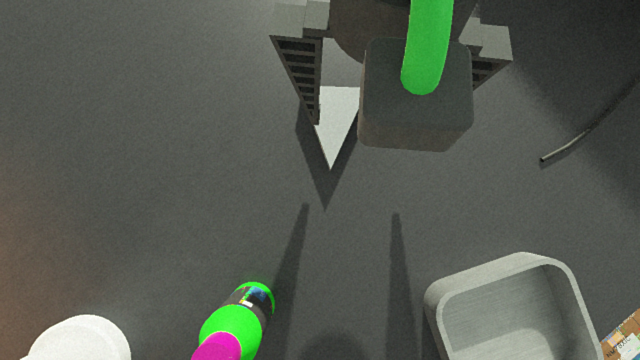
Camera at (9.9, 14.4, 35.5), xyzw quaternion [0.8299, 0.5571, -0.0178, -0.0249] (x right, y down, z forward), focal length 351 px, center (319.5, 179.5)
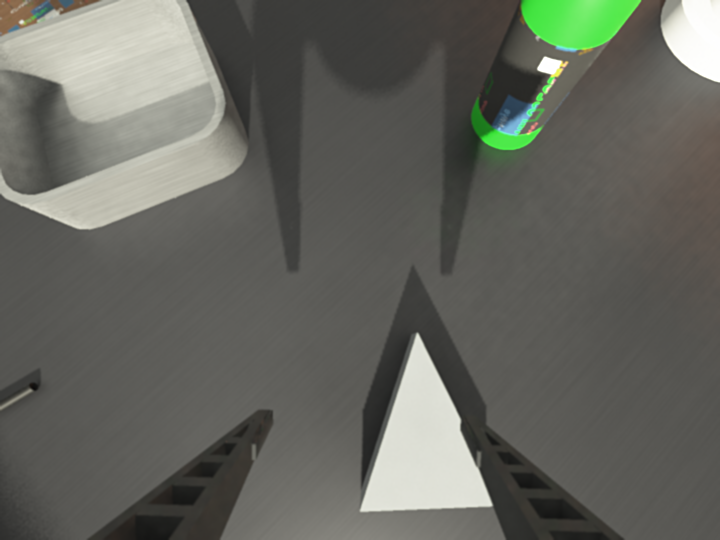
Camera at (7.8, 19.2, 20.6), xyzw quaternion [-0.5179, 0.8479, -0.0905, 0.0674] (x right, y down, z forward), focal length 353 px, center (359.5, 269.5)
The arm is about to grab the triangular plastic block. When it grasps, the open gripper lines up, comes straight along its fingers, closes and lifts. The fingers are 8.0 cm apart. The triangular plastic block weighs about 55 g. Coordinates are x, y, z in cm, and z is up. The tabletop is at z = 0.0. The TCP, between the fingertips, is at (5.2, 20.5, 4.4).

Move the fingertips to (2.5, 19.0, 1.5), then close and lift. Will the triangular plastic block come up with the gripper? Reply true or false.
true
